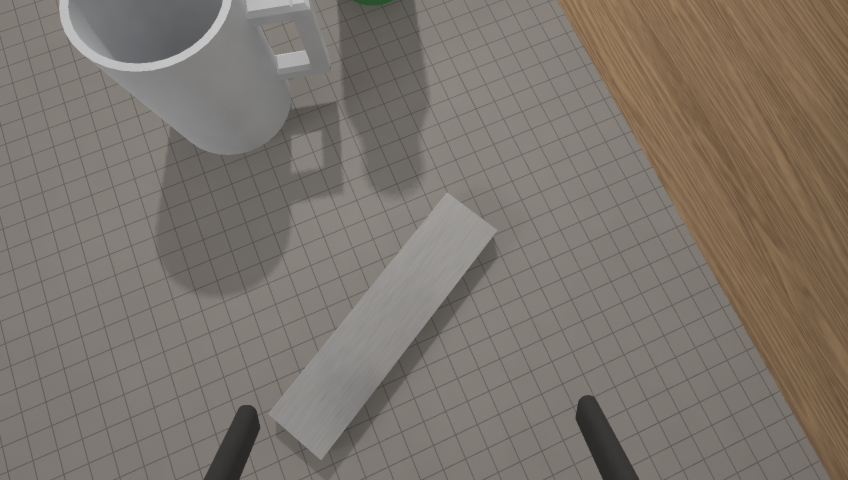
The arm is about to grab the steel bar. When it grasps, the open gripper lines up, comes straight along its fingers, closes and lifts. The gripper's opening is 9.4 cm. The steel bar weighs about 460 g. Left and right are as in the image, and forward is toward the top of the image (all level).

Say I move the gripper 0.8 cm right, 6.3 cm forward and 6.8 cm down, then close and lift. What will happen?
The fingers miss it, and close on air.

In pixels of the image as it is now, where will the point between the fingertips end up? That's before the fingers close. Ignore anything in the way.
[434, 246]

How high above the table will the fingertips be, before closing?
2.6 cm

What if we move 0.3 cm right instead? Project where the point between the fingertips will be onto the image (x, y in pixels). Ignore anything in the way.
[429, 410]

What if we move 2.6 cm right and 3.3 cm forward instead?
[501, 298]

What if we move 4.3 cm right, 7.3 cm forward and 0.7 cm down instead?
[542, 185]
